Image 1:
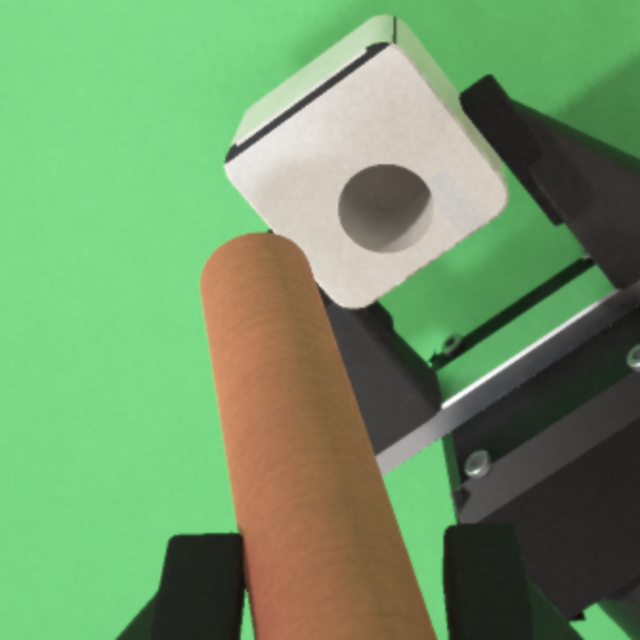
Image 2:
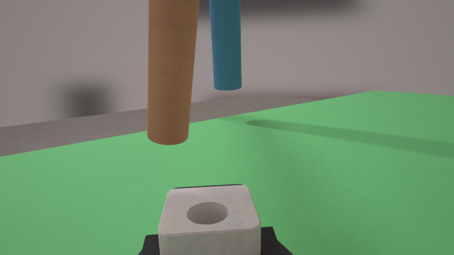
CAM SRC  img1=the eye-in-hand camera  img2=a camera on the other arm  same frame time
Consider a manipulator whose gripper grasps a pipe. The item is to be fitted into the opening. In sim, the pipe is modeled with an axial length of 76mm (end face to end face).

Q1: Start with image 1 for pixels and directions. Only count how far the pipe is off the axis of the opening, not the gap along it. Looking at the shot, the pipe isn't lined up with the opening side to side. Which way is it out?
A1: Left
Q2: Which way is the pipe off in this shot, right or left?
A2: It's off to the left.
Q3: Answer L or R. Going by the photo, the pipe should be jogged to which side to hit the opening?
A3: R
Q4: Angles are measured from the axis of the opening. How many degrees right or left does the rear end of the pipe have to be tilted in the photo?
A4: 14° left.
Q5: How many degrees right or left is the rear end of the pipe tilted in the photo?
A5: 14° right.
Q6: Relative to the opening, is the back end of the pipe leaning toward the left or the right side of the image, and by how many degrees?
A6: Toward the right side, 14 degrees
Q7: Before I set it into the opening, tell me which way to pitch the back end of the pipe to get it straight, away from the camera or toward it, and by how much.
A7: Toward the camera by 3°
